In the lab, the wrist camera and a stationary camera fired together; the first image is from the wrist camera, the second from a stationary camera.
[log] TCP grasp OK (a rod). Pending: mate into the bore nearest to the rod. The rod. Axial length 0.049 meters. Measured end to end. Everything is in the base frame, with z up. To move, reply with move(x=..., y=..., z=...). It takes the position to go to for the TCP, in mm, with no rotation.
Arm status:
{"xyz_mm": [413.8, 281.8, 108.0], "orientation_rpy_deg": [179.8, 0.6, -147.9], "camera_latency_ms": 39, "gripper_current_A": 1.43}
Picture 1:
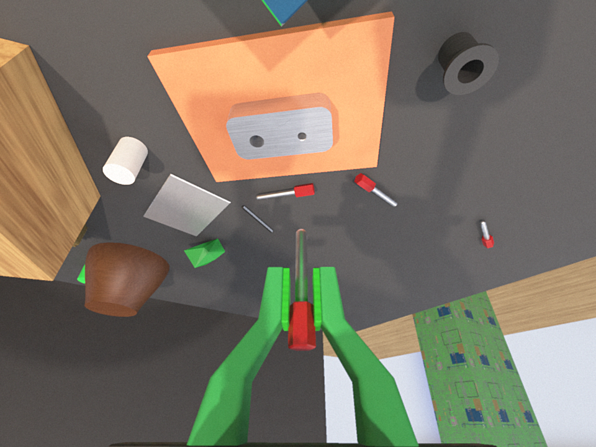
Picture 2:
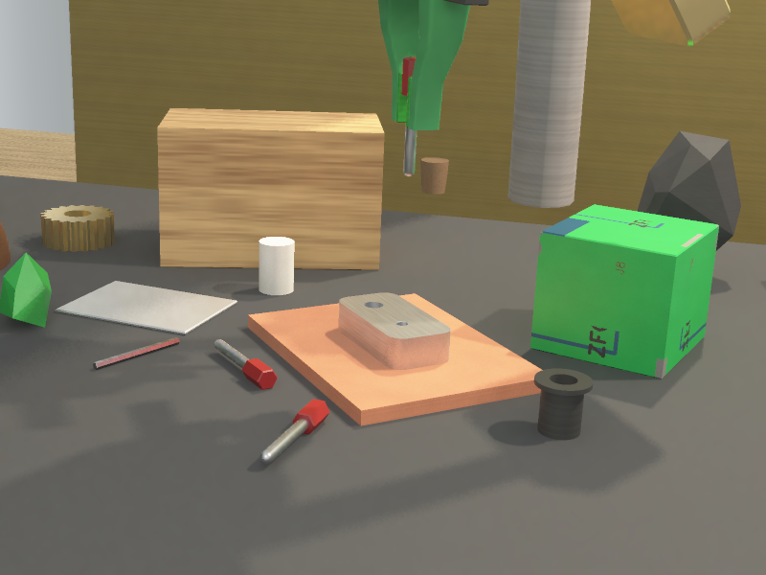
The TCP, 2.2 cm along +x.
move(x=435.8, y=281.8, z=108.0)
